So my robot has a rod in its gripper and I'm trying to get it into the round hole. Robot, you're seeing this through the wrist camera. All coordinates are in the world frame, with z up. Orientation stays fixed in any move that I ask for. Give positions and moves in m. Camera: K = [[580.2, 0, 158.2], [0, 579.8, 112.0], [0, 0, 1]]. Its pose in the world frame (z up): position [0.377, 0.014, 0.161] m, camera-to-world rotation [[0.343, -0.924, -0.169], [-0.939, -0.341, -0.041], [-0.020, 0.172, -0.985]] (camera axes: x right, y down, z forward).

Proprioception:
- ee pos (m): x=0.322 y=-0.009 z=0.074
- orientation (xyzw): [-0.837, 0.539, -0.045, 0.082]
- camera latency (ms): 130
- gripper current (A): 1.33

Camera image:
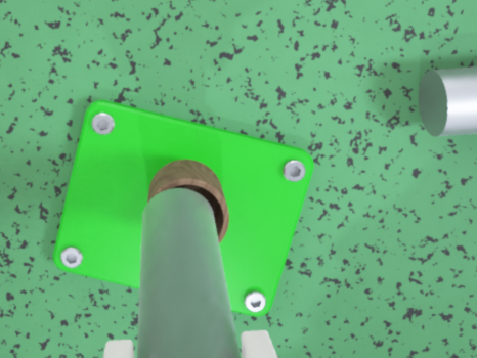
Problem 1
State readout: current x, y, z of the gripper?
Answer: x=0.322 y=-0.009 z=0.074
